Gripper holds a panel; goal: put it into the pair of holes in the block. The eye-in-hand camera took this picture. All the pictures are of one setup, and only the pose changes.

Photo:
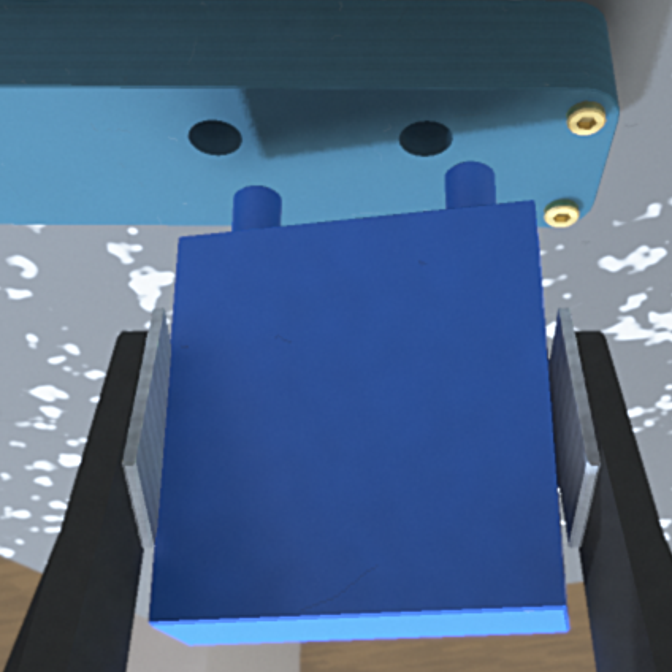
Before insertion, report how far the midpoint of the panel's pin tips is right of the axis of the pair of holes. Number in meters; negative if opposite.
0.0066
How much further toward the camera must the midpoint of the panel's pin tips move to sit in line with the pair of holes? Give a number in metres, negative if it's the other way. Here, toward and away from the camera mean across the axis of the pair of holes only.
0.0002
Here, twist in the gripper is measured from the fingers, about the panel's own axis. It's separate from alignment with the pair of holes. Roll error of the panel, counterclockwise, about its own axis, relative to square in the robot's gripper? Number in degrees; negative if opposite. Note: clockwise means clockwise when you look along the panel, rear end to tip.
11

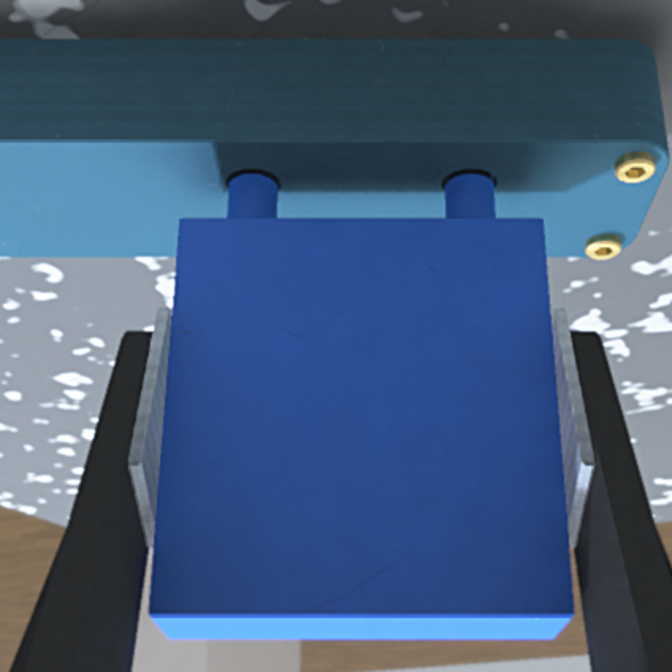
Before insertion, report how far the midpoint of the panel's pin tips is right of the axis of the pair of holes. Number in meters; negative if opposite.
0.0000
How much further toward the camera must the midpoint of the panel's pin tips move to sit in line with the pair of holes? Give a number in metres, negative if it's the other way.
0.0000
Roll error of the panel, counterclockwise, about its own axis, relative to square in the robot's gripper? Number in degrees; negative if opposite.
0

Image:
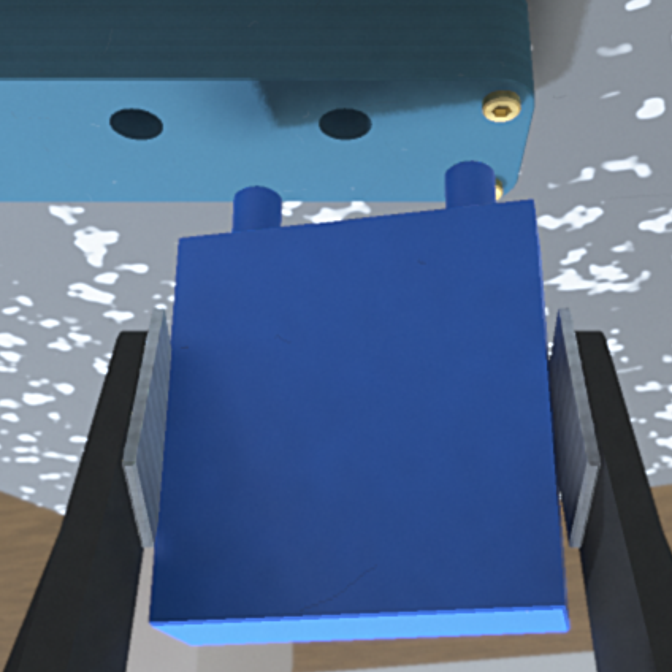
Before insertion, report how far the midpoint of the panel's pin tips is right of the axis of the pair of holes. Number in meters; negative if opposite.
0.0193
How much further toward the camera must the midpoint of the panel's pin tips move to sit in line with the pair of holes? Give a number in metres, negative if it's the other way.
-0.0021
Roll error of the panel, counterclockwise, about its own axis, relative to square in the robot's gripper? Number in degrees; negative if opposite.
12

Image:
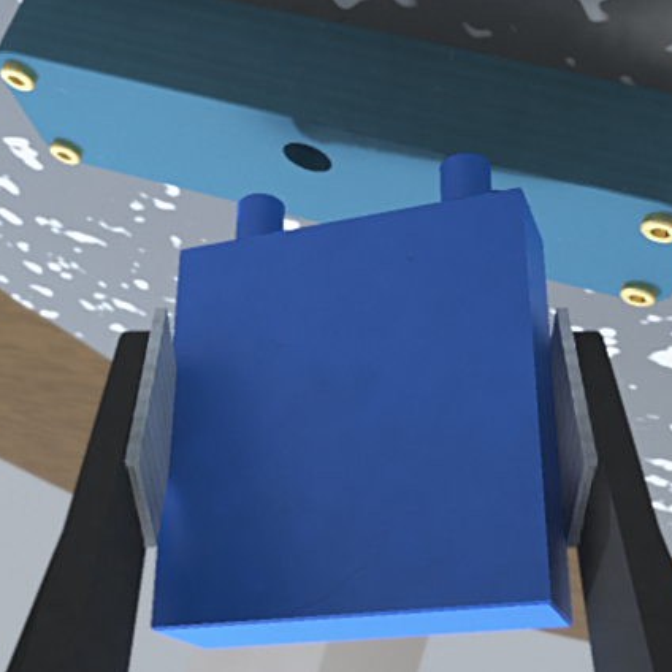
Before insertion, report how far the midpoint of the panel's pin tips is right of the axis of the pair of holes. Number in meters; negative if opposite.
-0.0064
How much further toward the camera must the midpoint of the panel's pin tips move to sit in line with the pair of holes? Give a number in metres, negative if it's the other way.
-0.0060
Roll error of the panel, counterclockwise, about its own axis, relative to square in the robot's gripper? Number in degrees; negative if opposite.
19

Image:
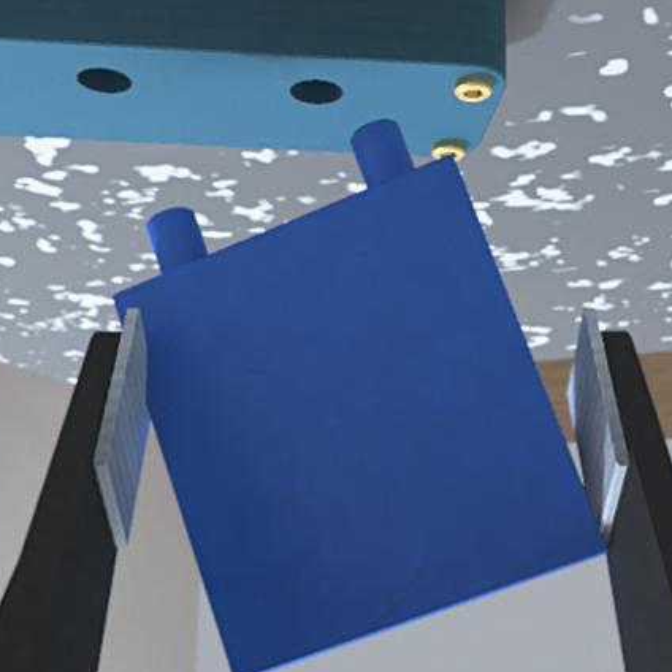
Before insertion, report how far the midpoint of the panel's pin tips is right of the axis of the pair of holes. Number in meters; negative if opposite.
0.0095
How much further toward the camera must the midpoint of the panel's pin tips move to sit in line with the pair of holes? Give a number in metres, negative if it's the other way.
-0.0079
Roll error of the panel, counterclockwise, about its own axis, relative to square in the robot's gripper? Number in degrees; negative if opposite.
13

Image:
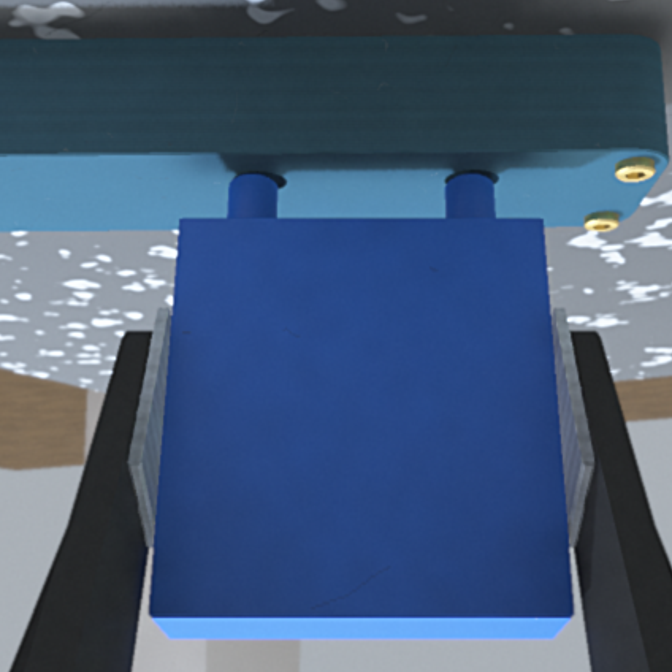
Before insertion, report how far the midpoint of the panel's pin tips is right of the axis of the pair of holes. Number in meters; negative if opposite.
-0.0007
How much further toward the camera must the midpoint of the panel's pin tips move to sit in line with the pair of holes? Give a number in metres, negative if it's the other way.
-0.0028
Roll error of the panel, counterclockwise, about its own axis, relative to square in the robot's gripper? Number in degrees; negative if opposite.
0

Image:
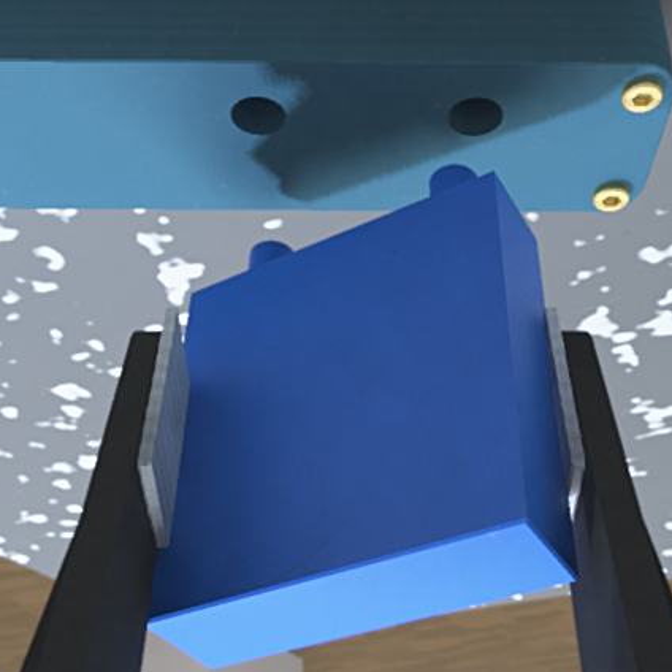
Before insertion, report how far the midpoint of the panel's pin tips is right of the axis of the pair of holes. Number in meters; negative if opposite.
-0.0010
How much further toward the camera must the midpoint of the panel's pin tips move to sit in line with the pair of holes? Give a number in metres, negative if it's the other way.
0.0140
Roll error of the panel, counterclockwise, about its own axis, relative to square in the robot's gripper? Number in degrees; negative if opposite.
30

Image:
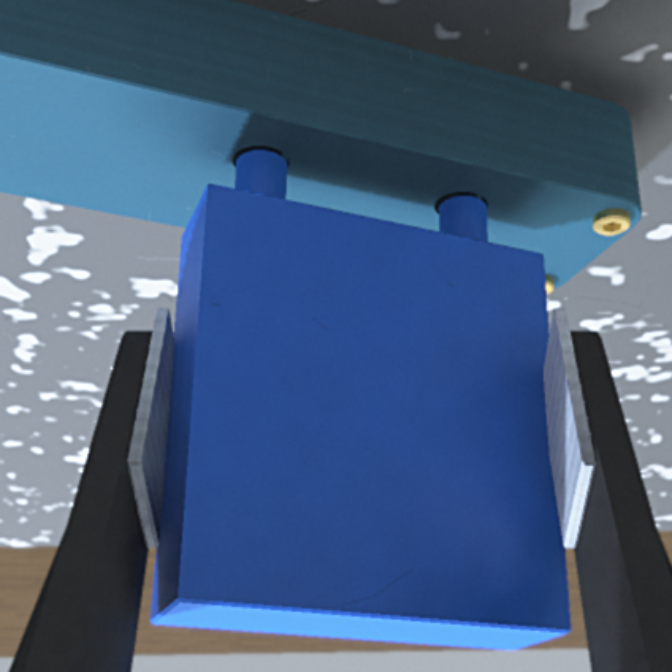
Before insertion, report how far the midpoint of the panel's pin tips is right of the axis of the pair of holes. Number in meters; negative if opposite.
0.0002
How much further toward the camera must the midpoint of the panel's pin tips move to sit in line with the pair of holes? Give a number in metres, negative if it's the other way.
-0.0004
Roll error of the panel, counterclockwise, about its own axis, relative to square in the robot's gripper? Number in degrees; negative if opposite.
-22
